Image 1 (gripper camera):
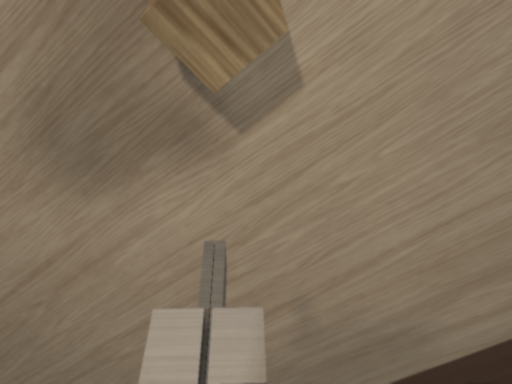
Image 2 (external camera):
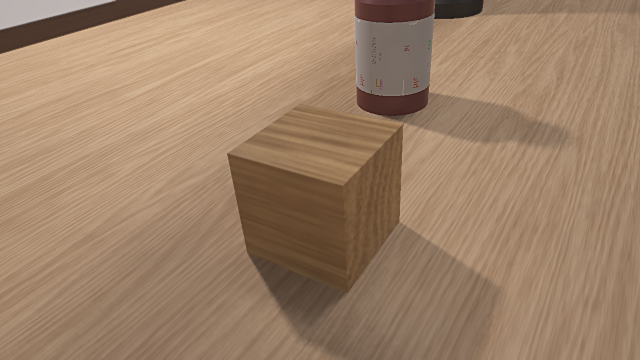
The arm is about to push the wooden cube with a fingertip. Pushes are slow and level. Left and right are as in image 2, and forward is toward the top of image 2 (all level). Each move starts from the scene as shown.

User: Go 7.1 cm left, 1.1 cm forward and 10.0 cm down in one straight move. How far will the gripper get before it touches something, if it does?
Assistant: All the way

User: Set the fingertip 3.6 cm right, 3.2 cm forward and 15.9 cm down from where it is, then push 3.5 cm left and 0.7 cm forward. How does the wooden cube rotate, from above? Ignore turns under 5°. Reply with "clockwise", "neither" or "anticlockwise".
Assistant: anticlockwise

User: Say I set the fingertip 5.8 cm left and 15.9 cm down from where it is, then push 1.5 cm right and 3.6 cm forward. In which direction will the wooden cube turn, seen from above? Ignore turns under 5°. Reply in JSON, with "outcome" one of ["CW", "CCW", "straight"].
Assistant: {"outcome": "CW"}

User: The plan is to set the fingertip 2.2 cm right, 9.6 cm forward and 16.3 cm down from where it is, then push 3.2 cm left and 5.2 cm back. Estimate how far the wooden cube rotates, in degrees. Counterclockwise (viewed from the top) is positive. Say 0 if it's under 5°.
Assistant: 0

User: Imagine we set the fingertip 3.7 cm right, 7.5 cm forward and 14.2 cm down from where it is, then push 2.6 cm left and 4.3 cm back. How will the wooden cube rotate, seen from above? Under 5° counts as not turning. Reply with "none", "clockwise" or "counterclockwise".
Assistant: clockwise

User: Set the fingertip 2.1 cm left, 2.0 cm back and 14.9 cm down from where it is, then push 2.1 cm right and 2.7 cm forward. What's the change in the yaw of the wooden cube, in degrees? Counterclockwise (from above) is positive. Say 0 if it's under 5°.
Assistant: 31

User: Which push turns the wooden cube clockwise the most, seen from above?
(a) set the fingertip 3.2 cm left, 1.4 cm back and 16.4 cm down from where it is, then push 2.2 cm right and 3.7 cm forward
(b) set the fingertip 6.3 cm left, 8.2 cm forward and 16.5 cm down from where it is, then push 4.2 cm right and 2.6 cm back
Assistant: (b)

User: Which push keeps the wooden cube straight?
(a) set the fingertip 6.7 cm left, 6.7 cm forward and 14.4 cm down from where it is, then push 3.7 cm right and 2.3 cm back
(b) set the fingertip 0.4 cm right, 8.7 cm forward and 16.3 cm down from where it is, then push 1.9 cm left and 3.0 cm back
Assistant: (a)
